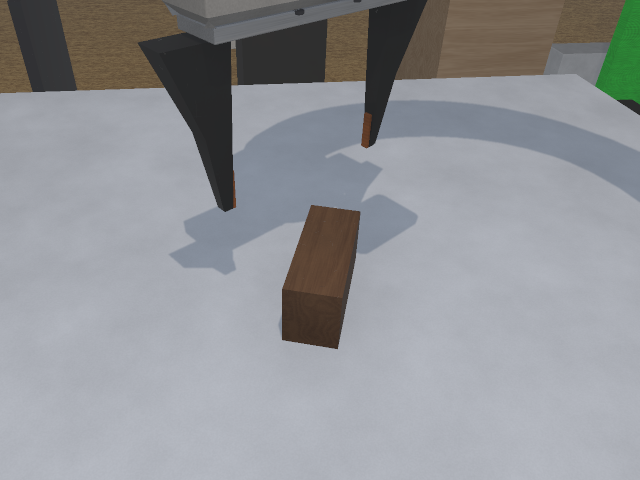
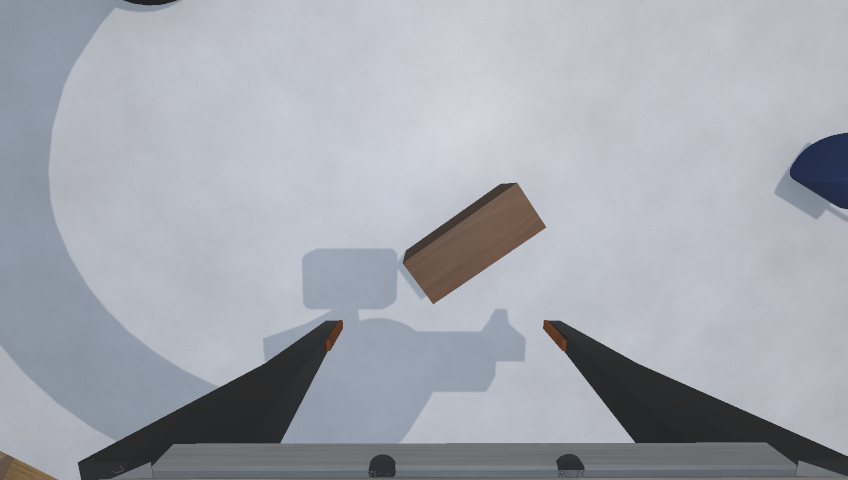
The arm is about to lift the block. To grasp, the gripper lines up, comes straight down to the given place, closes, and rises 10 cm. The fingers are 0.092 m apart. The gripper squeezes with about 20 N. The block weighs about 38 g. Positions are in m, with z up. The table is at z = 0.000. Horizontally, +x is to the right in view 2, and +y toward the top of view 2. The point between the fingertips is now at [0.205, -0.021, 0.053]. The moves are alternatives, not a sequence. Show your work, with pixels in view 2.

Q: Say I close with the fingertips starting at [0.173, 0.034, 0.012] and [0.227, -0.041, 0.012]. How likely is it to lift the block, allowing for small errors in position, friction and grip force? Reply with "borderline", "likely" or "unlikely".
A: Open fingertips: [383, 201] and [475, 326]
Their height above the table: 0.012 m
Way in: clear.
The fingers overlap it by 0.021 m from their tips.
Width at the pads: 0.026 m
Once gripped, the pads press on it head-on.
Weight: about 38 g
Center of mass: [469, 240], 0.027 m horizontally from the middle of where it's gripped
The pads can hold that.
Answer: likely

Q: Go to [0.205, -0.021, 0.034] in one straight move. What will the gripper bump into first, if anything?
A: Path of the gripper's tip: [443, 324] to [440, 308]
Height above the table: 0.053 m to 0.034 m
Nothing is in the way.
Answer: Nothing
